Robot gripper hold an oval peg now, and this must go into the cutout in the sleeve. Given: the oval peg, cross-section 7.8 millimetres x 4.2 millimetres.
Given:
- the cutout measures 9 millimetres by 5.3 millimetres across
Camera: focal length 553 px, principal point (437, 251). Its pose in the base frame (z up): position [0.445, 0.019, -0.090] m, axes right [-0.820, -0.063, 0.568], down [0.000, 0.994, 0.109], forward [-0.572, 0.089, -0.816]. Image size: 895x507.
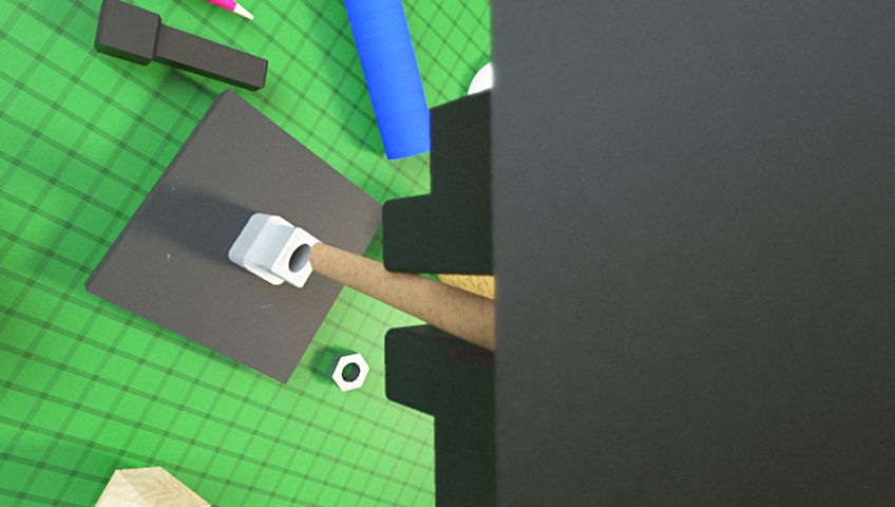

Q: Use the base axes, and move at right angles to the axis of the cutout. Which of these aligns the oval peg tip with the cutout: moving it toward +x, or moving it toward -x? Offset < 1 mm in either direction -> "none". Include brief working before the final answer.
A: Move toward the bottom of the picture ≈ 1.6 mm, along [0.29, 0.96, 0.00]
Move away from the viewer ≈ -1.6 mm, along [-0.96, 0.29, 0.00]
x: 1.6 × 0.29 + -1.6 × -0.96 = 2.0 mm
Answer: +x

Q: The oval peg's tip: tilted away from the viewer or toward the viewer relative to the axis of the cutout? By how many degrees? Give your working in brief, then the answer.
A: If it were straight, the oval peg would be seen about 23° from end-on
It's seen about 22° from end-on
Its rear end leans 23 - 22 = 1° toward the viewer, so its tip points away from the viewer
Answer: Away, 1°

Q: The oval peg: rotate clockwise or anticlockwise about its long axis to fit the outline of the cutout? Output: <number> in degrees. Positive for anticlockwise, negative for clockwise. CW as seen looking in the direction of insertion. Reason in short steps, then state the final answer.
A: Across its tip, its midline runs from (315, 269) to (316, 243)
Matched to the cutout, that would run from (309, 267) to (322, 245)
So it's rolled about 32° anticlockwise
Answer: -32

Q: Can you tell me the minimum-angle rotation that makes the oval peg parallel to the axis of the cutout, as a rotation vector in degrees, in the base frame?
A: [1, -2, 0]

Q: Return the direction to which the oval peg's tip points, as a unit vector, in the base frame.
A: [-0.03, -0.02, -1.00]

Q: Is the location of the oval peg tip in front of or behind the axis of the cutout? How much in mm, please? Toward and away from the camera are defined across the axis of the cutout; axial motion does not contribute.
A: Behind, 1.6 mm

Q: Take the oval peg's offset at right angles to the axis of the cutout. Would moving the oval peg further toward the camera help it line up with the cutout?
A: Yes

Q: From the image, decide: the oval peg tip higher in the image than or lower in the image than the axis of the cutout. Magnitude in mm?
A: Higher, 1.6 mm

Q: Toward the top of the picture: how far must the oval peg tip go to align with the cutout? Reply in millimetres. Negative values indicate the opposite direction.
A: -1.6

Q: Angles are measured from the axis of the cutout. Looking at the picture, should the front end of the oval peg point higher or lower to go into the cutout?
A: lower

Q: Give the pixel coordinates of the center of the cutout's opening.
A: (299, 258)

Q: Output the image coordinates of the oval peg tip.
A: (316, 256)

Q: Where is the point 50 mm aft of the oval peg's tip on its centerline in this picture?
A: (413, 294)

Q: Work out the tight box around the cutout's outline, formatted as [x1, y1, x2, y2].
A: [287, 243, 311, 273]

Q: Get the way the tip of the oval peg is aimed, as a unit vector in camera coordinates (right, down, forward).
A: [-0.54, -0.13, 0.83]

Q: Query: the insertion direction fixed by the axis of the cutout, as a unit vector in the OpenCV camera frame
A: [-0.57, -0.11, 0.82]

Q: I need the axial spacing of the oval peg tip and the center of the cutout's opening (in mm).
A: 6.1 mm

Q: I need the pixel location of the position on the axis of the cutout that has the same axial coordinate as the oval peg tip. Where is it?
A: (308, 260)

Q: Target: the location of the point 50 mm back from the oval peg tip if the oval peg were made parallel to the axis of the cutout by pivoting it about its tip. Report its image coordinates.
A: (420, 288)

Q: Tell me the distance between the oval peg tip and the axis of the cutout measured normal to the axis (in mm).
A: 2.3 mm
